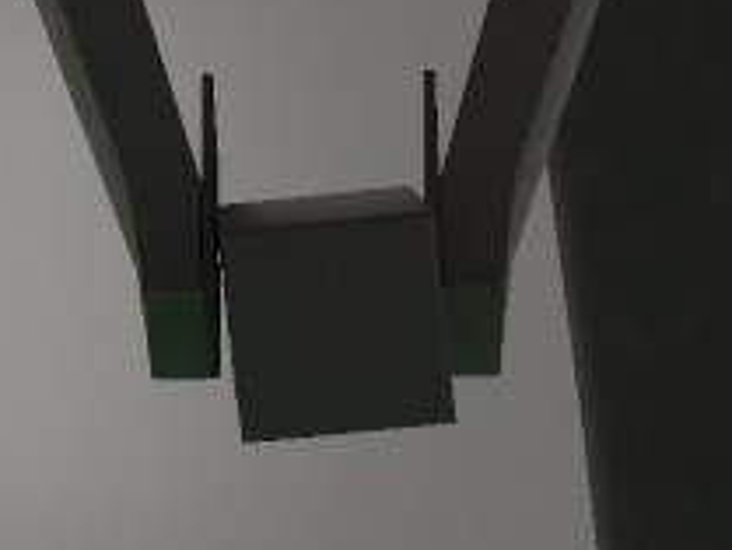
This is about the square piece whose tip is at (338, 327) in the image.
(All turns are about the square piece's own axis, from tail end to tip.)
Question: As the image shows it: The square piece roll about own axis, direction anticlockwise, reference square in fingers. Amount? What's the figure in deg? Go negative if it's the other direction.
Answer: 5
